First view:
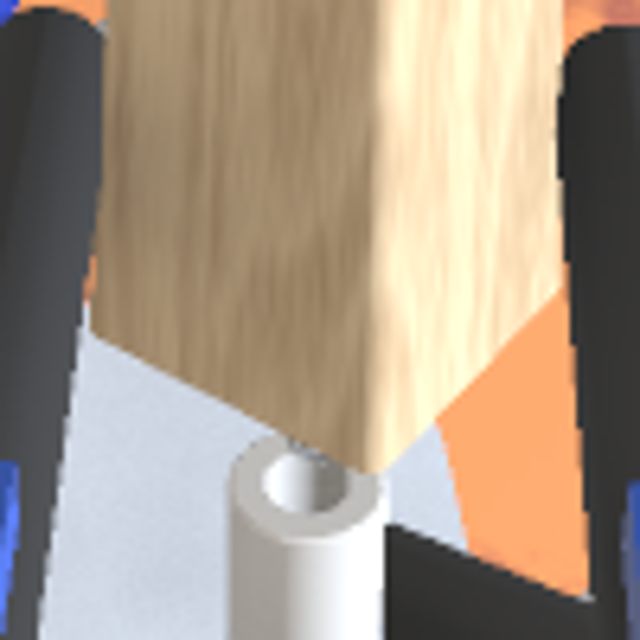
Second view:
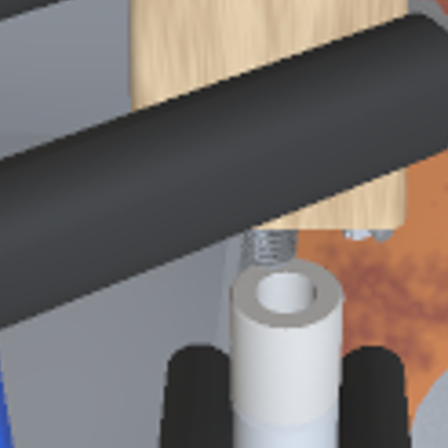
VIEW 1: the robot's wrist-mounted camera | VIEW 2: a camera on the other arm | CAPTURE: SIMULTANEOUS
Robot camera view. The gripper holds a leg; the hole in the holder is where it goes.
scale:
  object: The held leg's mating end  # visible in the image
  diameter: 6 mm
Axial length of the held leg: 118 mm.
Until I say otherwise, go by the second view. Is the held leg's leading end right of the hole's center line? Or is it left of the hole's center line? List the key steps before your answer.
Leading end at (270, 252), hole at (286, 292)
Gap along the axis ≈ 7.9 mm
Pushed straight in, it lands at (270, 307)
Its miss has a component of 16.2 px left
Scale that way ≈ 8.97 px/mm
Offset = 16.2 / 8.97 = 1.8 mm
So: Left
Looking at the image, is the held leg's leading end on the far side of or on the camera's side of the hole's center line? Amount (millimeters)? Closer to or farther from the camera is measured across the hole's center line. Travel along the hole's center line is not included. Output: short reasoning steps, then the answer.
The second view: leading end at (270, 252), hole at (286, 292)
The first view: leading end at (322, 437), hole at (307, 482)
Let g be the gap along the axis, d the offset away from the second view's camera, and s the offset to the right in the second view
s ≈ -1.8 mm
In the second view it looks 4.3 mm out along the axis: 0.75 g + 0.66 d = 4.3
In the first view it looks 1.1 mm across the axis (right is positive): -0.83 d + 0.55 s = 1.1
Solving: g = 7.9 mm, d = -2.5 mm
So: 2.5 mm to the camera's side
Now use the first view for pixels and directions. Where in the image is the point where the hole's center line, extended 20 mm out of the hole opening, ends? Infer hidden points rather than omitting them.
(312, 294)
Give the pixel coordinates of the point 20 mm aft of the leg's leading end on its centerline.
(328, 240)
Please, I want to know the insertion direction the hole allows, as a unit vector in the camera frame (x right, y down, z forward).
[-0.01, 0.81, 0.58]
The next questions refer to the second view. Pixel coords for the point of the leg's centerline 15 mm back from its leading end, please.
(270, 137)
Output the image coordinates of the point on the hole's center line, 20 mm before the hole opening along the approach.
(287, 146)
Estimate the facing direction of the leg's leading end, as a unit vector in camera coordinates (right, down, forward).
[0.00, 0.72, 0.70]
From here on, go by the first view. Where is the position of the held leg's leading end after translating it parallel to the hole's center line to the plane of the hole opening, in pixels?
(320, 509)
